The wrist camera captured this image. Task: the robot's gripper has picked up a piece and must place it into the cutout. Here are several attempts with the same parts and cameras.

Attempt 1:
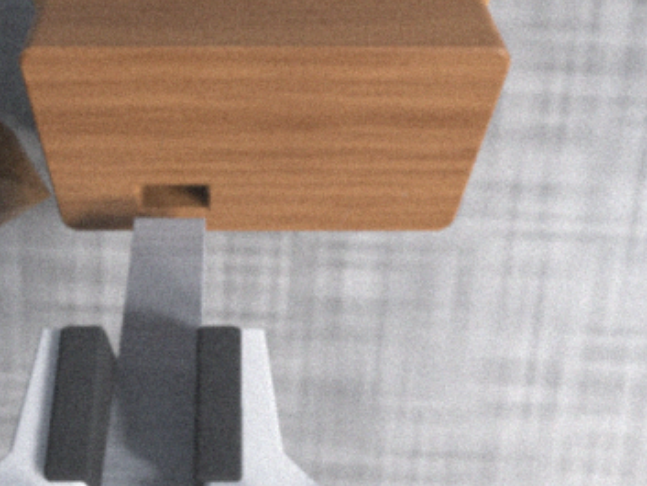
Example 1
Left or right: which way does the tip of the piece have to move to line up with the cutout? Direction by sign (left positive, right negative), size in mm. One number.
0

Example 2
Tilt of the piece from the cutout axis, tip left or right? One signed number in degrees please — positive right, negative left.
0

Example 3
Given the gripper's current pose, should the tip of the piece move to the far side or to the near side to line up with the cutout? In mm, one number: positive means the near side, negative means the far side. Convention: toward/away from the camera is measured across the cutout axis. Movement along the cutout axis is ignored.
0

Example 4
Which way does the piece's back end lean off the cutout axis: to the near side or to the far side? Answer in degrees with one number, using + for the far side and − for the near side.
0
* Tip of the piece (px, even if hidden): [171, 227]
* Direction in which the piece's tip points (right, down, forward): [0.00, -0.80, 0.60]

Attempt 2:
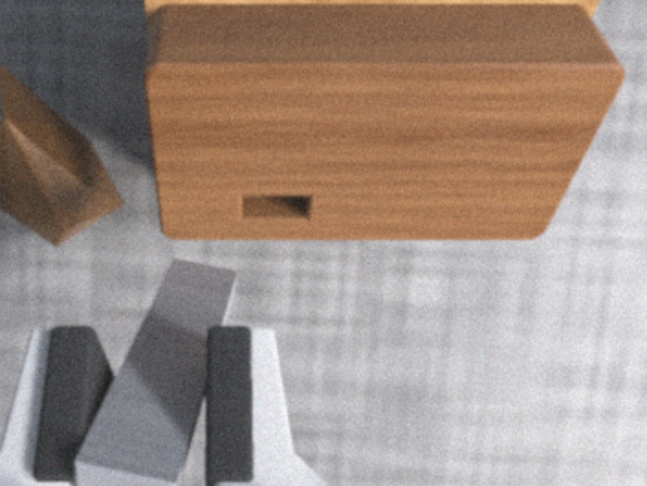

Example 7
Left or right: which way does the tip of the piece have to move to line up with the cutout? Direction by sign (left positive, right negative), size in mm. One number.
-13

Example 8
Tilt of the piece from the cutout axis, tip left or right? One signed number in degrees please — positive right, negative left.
8

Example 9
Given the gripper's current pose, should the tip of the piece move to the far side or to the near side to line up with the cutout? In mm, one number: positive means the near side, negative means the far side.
7

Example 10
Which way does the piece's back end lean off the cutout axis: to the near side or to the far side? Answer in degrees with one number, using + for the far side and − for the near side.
-20
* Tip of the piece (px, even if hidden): [204, 275]
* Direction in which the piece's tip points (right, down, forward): [0.14, -0.54, 0.83]
